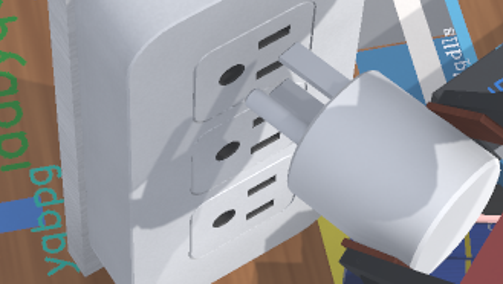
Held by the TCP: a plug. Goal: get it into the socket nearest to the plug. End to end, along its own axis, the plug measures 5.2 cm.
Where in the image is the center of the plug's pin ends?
[267, 81]
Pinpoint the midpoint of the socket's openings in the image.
[253, 62]
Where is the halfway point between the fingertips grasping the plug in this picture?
[402, 185]
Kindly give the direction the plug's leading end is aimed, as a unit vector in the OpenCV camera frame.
[-0.75, -0.54, 0.38]
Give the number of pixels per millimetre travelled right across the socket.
4.5
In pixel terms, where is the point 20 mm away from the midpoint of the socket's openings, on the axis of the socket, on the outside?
[304, 129]
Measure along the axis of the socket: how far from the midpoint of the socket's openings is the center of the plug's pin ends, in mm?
8 mm
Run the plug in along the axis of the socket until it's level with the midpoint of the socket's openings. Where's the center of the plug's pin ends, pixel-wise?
[247, 54]
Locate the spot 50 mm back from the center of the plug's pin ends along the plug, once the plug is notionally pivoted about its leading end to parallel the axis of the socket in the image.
[401, 256]
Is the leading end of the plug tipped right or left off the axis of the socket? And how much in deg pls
left, 15°
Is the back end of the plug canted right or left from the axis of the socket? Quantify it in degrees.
right, 15°
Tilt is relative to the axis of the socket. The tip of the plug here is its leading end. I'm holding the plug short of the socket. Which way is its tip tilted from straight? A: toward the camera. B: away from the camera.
A
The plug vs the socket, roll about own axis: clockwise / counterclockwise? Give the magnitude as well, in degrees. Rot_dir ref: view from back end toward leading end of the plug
clockwise, 10°
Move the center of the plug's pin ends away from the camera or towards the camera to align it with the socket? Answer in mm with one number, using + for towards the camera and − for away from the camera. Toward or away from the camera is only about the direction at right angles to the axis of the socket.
-5
